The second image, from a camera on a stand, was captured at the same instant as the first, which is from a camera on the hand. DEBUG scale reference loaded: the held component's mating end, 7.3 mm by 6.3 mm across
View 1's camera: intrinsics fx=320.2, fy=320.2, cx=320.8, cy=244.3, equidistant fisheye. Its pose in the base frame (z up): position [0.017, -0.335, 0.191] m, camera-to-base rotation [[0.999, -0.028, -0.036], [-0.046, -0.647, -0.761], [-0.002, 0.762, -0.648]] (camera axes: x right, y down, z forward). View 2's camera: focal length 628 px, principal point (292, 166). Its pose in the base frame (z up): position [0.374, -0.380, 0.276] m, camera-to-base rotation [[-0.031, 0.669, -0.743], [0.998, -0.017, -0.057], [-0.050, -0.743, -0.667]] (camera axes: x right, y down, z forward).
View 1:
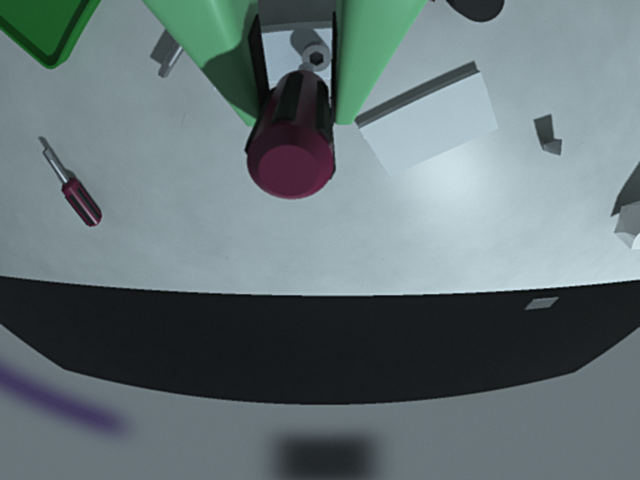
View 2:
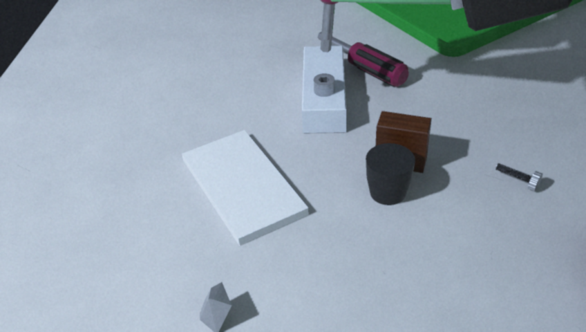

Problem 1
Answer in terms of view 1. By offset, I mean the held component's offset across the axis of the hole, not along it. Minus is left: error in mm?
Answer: -4 mm
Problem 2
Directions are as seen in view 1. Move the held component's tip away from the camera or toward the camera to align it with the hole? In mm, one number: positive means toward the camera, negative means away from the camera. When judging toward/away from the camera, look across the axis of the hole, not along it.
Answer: -1
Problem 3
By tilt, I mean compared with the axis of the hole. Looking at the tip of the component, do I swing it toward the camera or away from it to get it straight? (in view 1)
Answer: Toward
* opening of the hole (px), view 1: (316, 58)
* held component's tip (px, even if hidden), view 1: (306, 68)
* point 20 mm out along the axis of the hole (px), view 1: (315, 70)
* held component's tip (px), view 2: (325, 50)
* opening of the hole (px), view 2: (324, 79)
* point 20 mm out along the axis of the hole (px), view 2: (323, 54)
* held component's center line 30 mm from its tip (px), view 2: (328, 9)
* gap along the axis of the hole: 21 mm
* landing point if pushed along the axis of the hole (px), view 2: (326, 75)
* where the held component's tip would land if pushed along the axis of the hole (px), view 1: (308, 56)
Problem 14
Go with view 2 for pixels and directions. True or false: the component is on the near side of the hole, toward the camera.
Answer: False
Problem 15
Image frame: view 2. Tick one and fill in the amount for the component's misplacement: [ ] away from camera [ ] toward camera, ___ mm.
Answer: Away from camera, 4 mm
